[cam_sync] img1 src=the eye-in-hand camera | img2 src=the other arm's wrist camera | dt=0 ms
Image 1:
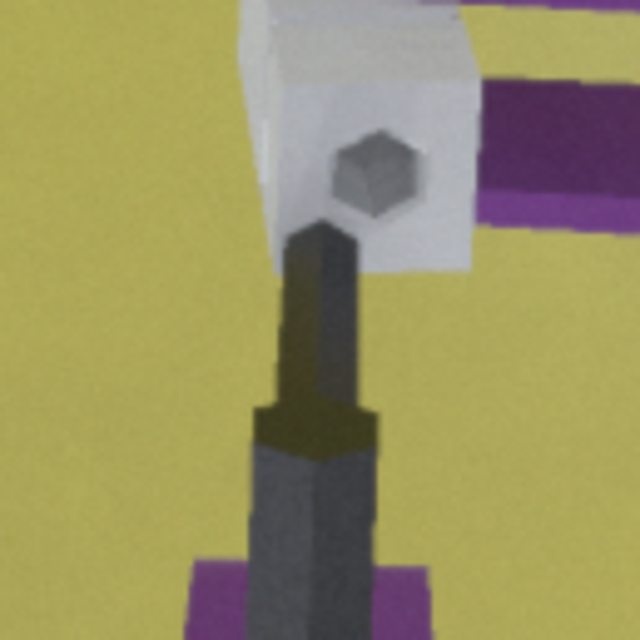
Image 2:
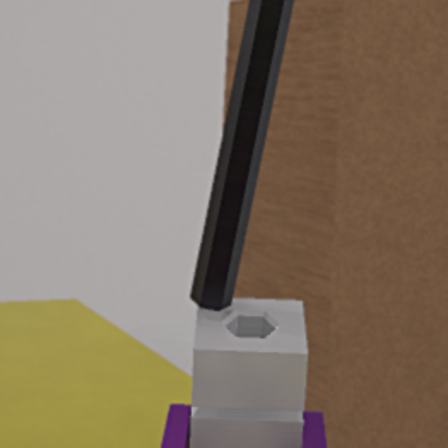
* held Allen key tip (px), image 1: (321, 257)
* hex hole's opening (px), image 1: (377, 178)
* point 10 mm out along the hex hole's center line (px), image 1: (403, 287)
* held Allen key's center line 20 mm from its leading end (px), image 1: (315, 440)
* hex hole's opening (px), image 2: (250, 323)
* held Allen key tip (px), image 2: (209, 303)
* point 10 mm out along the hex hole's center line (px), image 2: (255, 234)
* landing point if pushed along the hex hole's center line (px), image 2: (209, 308)
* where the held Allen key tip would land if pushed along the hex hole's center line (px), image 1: (320, 252)

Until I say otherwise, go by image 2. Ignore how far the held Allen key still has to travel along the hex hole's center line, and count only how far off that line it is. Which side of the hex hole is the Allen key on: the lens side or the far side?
the far side

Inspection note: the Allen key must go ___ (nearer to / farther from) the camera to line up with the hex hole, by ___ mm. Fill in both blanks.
Nearer to, 2.8 mm

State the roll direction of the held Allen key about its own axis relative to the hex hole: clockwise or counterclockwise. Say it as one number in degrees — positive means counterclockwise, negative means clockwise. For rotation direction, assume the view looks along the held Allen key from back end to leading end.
0

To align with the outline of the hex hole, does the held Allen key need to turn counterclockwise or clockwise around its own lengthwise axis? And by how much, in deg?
0 degrees

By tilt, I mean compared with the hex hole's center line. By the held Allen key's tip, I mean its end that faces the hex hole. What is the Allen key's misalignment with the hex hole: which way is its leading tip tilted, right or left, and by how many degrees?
Left, 9 degrees

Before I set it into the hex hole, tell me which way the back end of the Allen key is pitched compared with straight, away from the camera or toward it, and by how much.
Away from the camera by 8°
